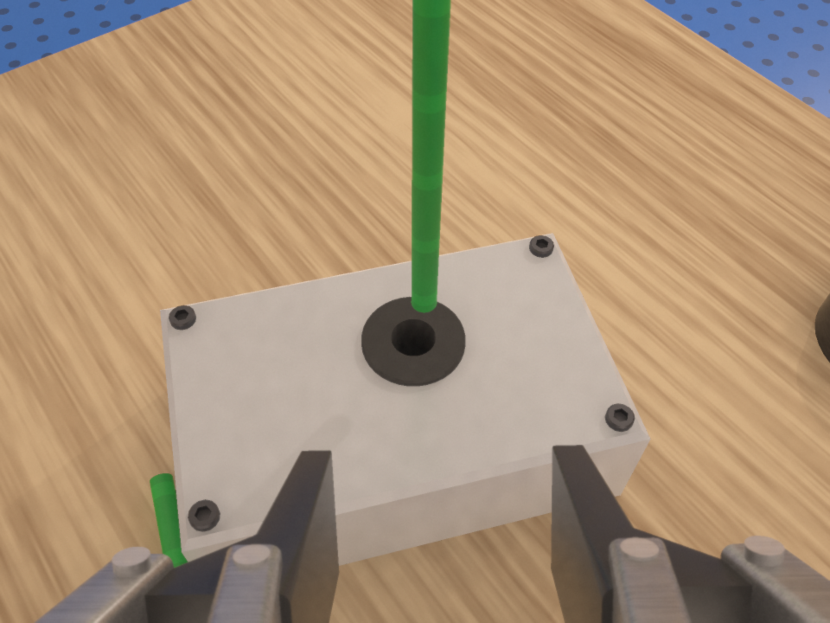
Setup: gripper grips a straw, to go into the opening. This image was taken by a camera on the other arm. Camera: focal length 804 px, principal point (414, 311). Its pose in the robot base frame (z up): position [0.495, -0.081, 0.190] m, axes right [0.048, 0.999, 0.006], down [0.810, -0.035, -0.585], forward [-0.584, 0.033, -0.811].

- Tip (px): (424, 302)
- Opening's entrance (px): (413, 337)
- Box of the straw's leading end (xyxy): [411, 292, 436, 312]
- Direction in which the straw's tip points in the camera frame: [-0.01, 0.58, 0.81]
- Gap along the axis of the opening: 14 mm
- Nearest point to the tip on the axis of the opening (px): (413, 301)
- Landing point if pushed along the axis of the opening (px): (423, 337)
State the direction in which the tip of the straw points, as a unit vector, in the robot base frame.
[0.00, 0.00, -1.00]
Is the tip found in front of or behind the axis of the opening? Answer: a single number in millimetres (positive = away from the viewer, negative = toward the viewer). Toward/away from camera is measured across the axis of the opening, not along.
0
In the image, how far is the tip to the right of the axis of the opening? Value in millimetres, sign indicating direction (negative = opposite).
2
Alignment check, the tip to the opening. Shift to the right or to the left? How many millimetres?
Left, 2 mm
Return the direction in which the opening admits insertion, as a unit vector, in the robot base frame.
[0.00, 0.00, -1.00]
